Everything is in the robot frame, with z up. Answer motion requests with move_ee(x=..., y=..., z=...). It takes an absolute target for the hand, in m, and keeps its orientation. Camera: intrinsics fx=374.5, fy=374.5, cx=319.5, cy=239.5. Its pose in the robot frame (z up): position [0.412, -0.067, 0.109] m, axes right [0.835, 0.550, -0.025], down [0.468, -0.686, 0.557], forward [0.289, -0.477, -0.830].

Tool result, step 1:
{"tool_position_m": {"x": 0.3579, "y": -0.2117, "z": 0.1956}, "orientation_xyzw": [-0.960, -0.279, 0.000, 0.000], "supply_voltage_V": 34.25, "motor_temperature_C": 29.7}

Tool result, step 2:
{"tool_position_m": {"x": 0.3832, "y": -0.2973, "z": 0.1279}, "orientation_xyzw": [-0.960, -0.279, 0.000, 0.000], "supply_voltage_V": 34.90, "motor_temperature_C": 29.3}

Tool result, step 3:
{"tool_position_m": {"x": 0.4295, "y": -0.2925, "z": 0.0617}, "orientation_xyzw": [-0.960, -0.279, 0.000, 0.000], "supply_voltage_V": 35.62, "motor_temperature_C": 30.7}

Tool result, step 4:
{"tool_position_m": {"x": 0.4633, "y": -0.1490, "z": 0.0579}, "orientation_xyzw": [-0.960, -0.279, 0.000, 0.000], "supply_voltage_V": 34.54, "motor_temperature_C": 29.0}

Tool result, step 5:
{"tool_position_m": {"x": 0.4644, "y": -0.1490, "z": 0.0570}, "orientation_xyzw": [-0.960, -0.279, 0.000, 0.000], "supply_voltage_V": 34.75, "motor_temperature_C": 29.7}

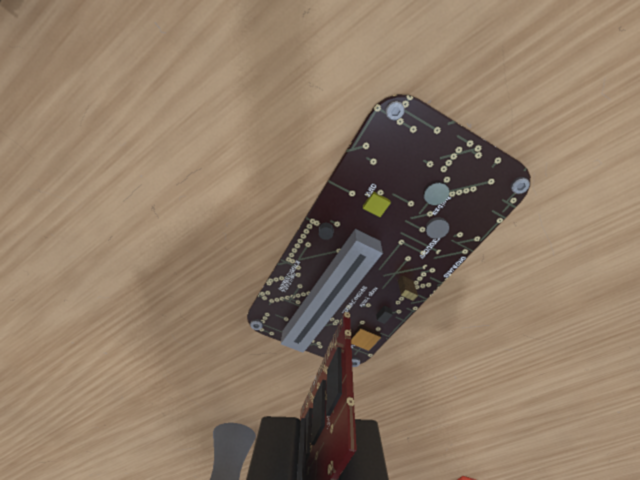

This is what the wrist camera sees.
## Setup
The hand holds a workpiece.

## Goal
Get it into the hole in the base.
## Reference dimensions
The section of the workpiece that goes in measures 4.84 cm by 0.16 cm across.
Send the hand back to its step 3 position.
move_ee(x=0.4295, y=-0.2925, z=0.0617)
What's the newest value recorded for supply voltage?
34.75 V
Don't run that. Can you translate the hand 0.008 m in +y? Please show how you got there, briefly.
Now at {"x": 0.4644, "y": -0.1490, "z": 0.0570}
Move by {"x": 0.0000, "y": 0.0080, "z": 0.0000}
x: 0.4644 + 0.0000 = 0.4644
y: -0.1490 + 0.0080 = -0.1410
z: 0.0570 + 0.0000 = 0.0570
Final answer: move_ee(x=0.4644, y=-0.1410, z=0.0570)
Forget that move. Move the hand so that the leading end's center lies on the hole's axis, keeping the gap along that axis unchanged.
move_ee(x=0.4639, y=-0.1464, z=0.0570)
